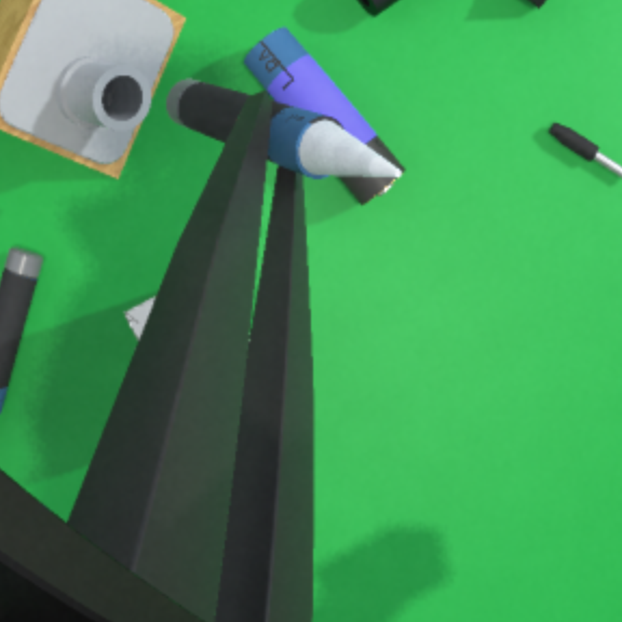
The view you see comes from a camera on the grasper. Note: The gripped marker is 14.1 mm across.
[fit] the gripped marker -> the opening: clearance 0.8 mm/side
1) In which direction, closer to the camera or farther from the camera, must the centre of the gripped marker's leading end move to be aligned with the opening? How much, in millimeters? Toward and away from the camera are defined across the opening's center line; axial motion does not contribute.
closer, 3.2 mm
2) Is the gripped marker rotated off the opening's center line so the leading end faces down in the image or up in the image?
up
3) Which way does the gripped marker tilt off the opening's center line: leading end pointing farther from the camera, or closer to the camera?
farther
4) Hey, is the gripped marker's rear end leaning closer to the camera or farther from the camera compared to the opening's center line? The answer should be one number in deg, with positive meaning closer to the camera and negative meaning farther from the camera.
+5
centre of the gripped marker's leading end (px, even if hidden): [186, 102]
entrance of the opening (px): [122, 98]
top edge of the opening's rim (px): [127, 75]
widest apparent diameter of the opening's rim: 46 px
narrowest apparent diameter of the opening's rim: 41 px
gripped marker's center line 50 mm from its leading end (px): [278, 133]
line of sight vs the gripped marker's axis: 28°
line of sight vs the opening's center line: 28°
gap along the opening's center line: 34.5 mm
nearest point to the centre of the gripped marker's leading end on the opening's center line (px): [175, 109]
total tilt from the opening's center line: 6°
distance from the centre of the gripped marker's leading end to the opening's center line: 4.2 mm
